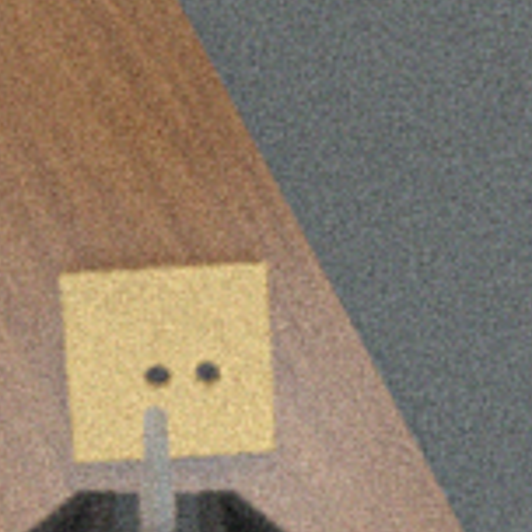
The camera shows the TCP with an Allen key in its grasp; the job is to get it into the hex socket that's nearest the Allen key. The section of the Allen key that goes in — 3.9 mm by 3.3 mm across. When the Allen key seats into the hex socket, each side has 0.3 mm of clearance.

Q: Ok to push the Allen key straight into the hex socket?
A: Not yet. Twist the Allen key 4° anticlockwise, as seen from its tail end. Then slide it straight in.
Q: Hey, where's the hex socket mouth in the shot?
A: [157, 377]
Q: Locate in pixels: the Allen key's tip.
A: [155, 417]
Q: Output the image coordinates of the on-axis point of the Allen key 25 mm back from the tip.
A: [156, 461]
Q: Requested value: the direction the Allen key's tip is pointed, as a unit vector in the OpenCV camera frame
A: [-0.02, -0.19, 0.98]
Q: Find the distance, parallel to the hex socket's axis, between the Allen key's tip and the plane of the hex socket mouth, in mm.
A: Unclear when looking along the axis: roughly 19 to 43 mm. A look from the side would help.
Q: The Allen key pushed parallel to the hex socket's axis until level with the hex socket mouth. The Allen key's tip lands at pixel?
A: [156, 377]
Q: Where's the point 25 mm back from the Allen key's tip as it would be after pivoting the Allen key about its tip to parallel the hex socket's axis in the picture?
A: [155, 468]
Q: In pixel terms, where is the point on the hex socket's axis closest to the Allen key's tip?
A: [157, 417]
